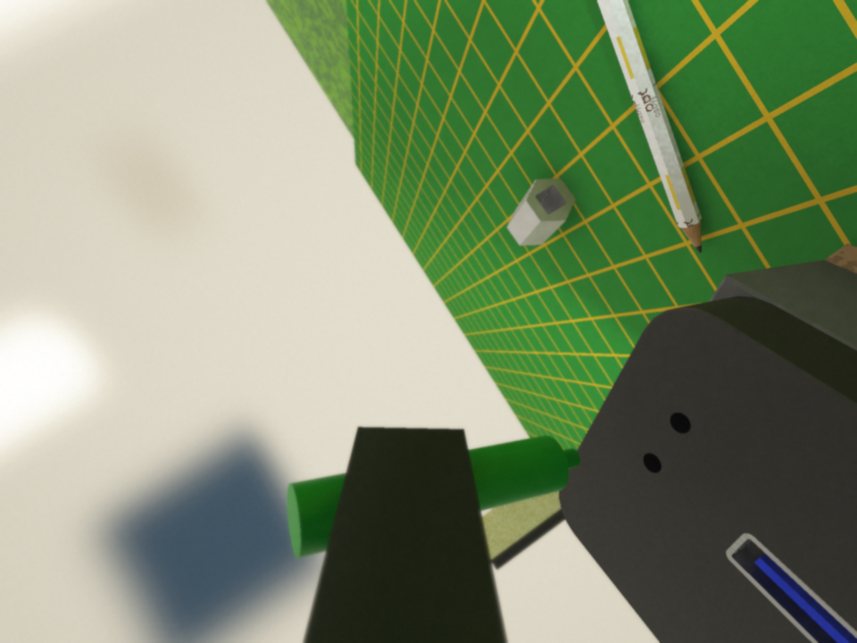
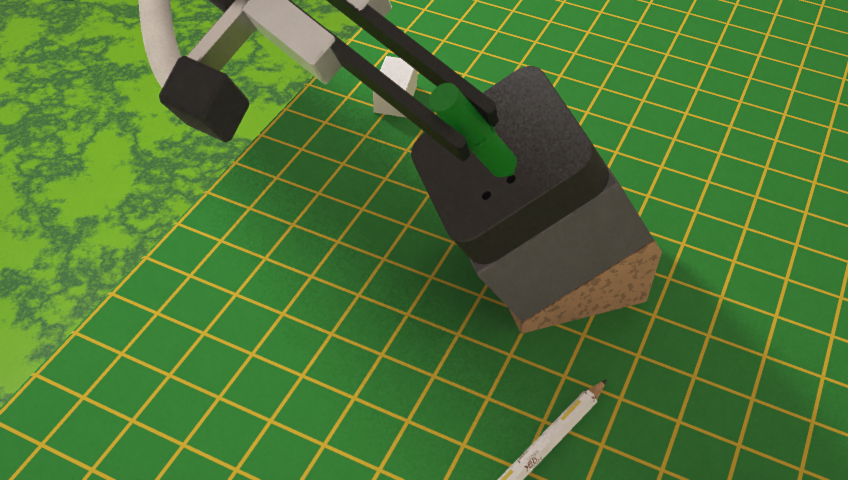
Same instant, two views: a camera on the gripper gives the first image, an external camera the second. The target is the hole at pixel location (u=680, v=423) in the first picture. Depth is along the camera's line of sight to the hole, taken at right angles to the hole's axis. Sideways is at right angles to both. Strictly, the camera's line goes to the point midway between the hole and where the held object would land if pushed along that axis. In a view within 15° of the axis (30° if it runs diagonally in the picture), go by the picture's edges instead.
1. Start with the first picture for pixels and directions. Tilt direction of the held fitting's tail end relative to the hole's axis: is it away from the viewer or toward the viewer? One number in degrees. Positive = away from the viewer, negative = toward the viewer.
1
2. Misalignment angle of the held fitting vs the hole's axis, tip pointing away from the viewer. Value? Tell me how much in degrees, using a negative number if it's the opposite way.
-1
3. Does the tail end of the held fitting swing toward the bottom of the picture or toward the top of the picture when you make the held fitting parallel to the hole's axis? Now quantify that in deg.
Down, 6°
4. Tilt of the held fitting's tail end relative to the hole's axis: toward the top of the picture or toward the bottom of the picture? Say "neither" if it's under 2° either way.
Up
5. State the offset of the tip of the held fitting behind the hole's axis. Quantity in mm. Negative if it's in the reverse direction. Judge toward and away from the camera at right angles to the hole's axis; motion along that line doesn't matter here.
19.3
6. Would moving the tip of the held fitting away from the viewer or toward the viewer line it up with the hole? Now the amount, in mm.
Toward, 19.3 mm
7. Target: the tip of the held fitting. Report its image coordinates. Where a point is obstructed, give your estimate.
x=574, y=457
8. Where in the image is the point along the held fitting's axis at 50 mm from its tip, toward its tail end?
x=382, y=500
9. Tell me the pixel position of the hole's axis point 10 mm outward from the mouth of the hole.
x=652, y=433
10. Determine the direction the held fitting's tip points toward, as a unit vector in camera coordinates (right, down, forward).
[0.90, -0.04, 0.43]
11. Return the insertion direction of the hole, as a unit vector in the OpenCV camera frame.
[0.87, -0.13, 0.49]
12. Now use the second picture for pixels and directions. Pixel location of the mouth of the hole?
x=486, y=195
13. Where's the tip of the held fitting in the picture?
x=510, y=171
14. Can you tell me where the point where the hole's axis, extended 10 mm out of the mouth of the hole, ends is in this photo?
x=477, y=184
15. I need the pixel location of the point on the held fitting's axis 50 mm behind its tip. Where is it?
x=462, y=118
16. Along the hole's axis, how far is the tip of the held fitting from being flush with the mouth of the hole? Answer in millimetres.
15.8 mm
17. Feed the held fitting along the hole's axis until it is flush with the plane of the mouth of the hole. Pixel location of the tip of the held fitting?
x=523, y=189
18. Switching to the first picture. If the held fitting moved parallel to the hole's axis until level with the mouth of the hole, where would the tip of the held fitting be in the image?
x=617, y=440
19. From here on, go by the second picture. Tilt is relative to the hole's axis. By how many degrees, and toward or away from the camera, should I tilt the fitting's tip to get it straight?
6 degrees, toward the camera.
